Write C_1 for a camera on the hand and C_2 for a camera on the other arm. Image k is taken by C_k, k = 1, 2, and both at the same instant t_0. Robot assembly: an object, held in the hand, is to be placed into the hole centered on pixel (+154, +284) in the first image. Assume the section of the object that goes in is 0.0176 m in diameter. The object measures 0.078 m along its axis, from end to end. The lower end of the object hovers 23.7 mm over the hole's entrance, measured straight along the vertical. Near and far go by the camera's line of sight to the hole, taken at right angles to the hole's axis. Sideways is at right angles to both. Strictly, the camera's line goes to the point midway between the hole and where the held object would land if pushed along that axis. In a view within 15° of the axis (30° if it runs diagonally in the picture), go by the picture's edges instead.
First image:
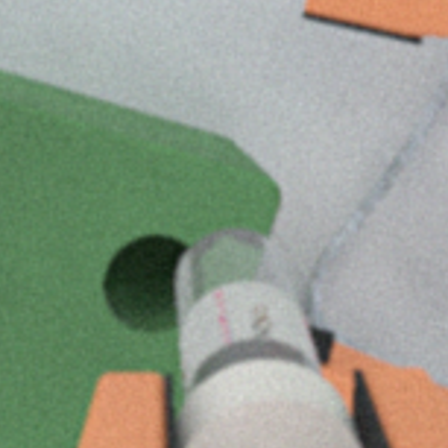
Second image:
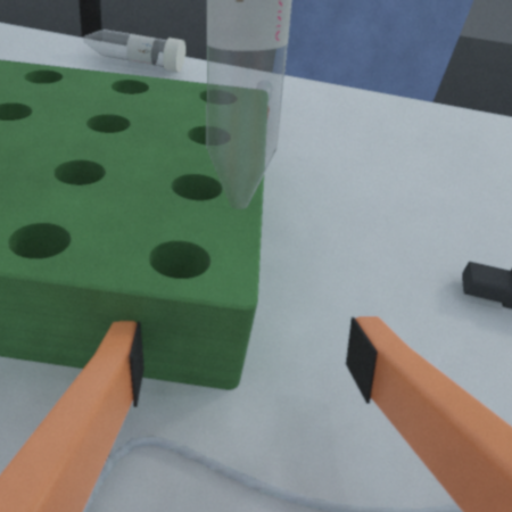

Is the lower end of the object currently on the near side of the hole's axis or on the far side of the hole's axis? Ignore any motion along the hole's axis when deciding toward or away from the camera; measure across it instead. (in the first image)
near side
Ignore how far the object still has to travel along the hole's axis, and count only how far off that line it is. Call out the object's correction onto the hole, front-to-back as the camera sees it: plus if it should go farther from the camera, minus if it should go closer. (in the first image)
+7.4 mm
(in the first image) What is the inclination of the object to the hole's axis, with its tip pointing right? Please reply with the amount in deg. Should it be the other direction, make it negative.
8
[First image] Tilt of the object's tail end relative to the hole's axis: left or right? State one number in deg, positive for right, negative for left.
-8
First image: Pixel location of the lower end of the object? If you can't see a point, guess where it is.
(226, 248)
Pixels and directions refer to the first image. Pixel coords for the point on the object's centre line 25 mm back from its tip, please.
(237, 304)
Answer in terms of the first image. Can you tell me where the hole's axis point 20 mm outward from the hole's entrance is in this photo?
(170, 319)
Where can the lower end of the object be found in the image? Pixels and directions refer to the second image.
(238, 205)
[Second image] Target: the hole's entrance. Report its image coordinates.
(179, 258)
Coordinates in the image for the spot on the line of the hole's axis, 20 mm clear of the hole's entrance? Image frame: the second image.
(183, 202)
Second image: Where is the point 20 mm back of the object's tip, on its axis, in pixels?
(242, 129)
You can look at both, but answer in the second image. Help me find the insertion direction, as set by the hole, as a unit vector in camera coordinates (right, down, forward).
[-0.06, 0.70, 0.71]
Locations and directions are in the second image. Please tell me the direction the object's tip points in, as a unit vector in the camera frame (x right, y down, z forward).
[0.02, 0.78, 0.63]
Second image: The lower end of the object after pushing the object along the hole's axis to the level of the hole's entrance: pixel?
(228, 274)
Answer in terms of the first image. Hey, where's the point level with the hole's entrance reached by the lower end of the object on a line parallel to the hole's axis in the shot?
(201, 213)
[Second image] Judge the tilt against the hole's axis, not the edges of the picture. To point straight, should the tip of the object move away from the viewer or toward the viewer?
away
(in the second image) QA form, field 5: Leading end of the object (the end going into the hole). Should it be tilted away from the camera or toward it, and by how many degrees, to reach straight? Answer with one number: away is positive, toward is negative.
6°
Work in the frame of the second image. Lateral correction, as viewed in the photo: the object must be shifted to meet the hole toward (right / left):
Left
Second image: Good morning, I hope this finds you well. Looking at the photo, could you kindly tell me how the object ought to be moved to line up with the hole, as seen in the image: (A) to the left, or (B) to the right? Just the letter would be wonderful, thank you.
A
